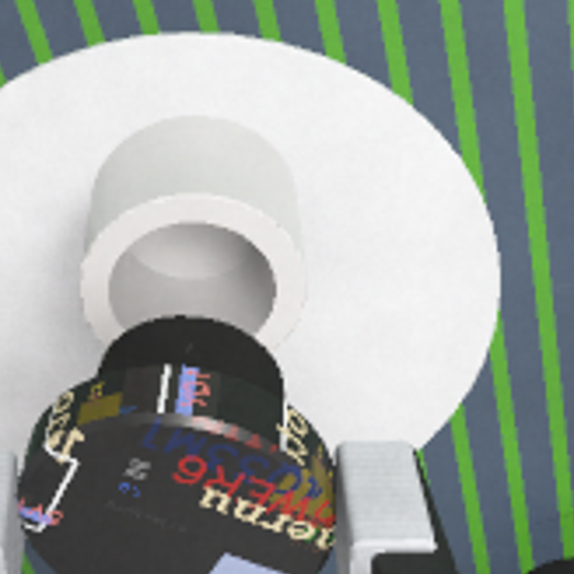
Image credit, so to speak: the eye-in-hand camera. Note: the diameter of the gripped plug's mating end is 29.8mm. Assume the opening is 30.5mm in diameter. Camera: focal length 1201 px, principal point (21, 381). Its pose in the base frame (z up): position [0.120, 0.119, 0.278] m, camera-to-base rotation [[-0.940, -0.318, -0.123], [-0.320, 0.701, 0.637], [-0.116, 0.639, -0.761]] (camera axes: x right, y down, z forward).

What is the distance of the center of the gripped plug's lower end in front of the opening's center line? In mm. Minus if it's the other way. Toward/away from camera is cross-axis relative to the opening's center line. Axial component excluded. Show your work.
Leading end at (189, 385), opening at (191, 293)
Gap along the axis ≈ 44.2 mm
Pushed straight in, it lands at (192, 223)
Its miss has a component of 69.3 px toward the viewer
Scale that way ≈ 4.66 px/mm
Offset = 69.3 / 4.66 = 14.9 mm
So: 14.9

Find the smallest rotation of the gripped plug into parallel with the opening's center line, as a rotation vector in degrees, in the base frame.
[5, -3, 0]

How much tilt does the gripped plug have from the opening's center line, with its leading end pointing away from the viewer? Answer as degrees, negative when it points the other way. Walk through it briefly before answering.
If it were straight, the gripped plug would be seen about 40° from end-on
It's seen about 44° from end-on
Its back end leans 44 - 40 = 4° away from the viewer, so its leading end points toward the viewer
So: -4

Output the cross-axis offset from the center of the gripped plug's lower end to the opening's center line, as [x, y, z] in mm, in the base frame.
[-5.9, 13.6, 0.0]

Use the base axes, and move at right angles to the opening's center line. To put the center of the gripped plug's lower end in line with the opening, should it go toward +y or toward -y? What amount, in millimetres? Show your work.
Move to the right ≈ 0.0 mm, along [-0.92, -0.40, 0.00]
Move away from the viewer ≈ 14.9 mm, along [-0.40, 0.92, 0.00]
y: 0.0 × -0.4 + 14.9 × 0.92 = 13.7 mm
So: 13.7 mm +y
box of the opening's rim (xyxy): [108, 222, 275, 358]
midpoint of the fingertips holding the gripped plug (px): (174, 486)
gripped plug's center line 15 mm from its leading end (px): (179, 460)
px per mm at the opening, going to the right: 5.5
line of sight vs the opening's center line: 36 deg
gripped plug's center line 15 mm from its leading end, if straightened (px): (188, 455)
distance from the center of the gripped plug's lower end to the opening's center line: 14.9 mm
